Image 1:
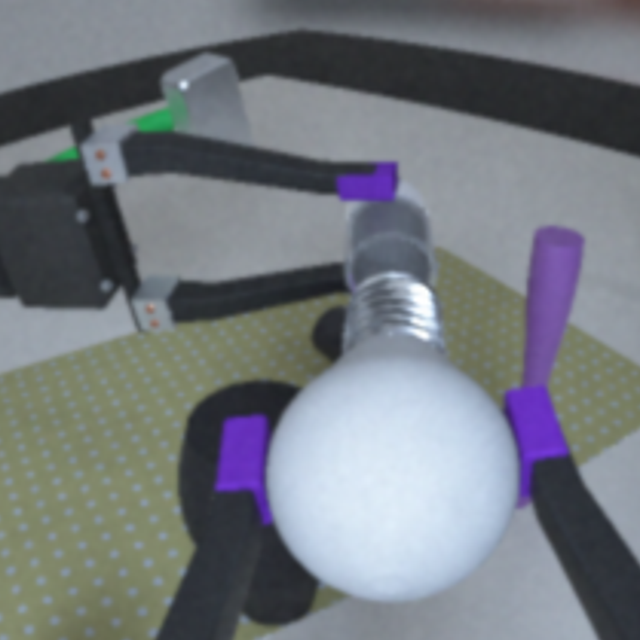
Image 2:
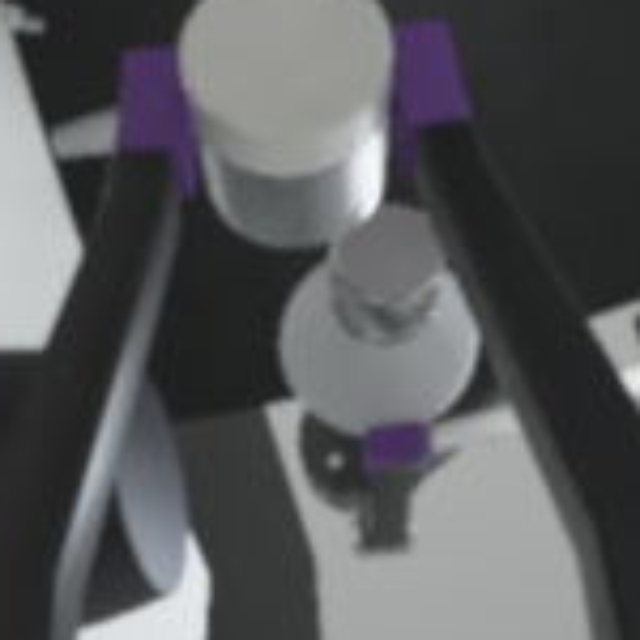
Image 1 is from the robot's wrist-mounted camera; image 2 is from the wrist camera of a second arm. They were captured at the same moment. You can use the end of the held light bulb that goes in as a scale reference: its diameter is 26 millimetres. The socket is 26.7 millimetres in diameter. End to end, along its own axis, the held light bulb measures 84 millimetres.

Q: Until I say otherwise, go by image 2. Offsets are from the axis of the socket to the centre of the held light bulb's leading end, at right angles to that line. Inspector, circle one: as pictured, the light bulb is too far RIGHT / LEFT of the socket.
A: Right
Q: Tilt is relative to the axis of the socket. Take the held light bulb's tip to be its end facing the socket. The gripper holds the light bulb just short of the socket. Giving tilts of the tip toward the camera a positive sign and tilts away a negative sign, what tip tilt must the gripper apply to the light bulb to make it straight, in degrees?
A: +3°
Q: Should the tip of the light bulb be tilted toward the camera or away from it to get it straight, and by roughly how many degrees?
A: Toward the camera, 3°
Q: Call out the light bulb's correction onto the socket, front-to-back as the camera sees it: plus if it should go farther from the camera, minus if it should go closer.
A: -2.4 mm
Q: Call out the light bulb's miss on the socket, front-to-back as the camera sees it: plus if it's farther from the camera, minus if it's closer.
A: +2.4 mm
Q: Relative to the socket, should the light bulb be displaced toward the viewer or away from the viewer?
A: Toward the viewer
